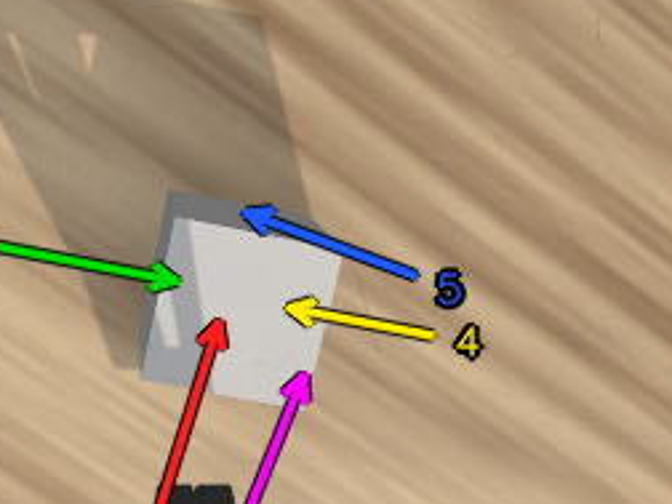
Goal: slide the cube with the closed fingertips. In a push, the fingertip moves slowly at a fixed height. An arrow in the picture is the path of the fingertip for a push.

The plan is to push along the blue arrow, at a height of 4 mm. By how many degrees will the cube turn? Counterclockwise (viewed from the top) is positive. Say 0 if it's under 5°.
45
